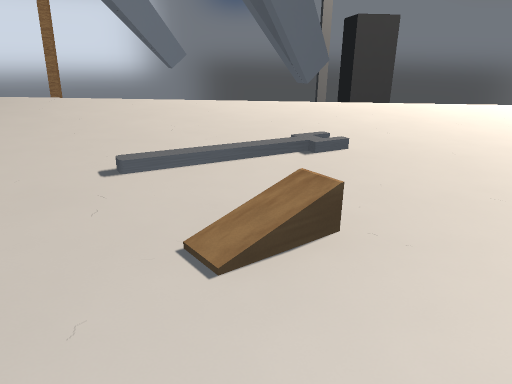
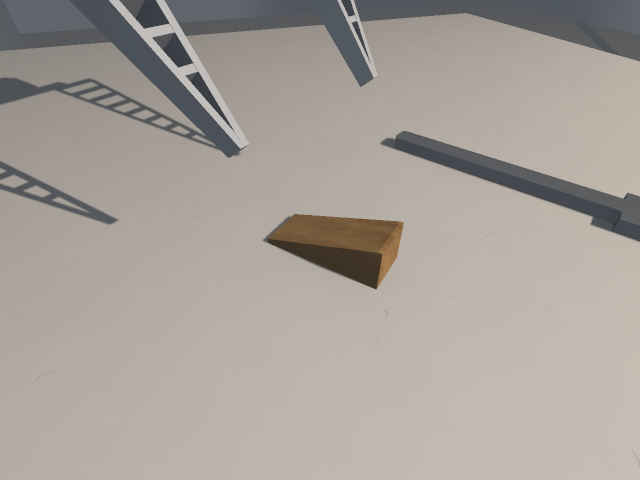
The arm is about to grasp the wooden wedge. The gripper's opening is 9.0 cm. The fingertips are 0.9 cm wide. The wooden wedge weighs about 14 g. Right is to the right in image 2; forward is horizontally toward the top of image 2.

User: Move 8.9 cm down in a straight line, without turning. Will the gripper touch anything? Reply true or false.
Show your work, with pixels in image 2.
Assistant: Path of the gripper's tip: (315, 110) to (315, 256)
Height above the table: 7.1 cm to -1.8 cm
After 6.9 cm, a finger hits the table at (256, 278).
Answer: true
